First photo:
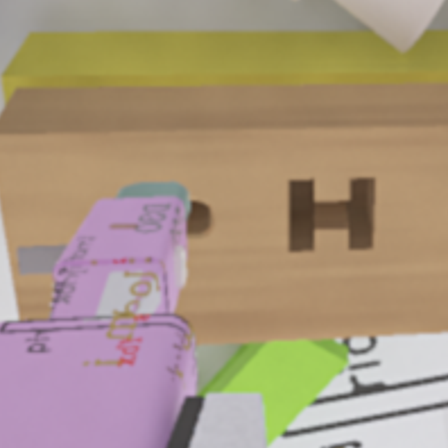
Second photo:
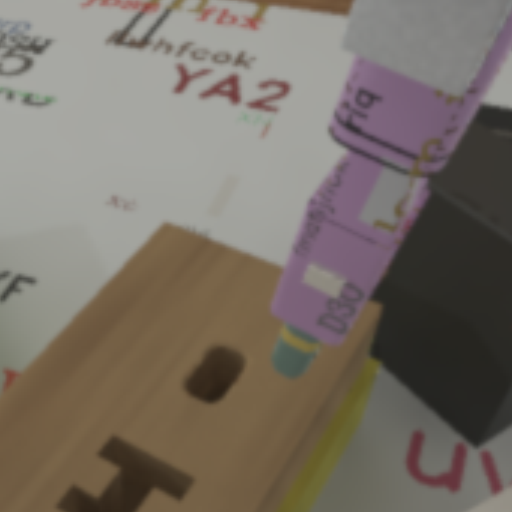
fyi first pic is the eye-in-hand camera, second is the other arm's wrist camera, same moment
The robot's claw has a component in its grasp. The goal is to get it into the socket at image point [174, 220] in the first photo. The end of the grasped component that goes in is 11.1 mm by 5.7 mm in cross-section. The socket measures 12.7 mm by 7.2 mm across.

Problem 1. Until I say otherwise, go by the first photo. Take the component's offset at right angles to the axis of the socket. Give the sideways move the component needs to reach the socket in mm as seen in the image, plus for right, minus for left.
+3.8 mm
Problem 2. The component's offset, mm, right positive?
-3.8 mm
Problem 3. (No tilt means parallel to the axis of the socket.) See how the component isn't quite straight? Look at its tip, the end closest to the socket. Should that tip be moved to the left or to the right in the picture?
Left
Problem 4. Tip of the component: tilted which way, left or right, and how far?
3.8° to the right
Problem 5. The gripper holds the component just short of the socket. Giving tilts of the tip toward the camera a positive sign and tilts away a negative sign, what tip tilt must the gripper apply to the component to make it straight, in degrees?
+8.5°
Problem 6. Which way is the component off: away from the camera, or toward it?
toward
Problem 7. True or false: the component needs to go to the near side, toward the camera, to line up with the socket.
False
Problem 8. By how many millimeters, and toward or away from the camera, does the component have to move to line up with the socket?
12.1 mm away from the camera.
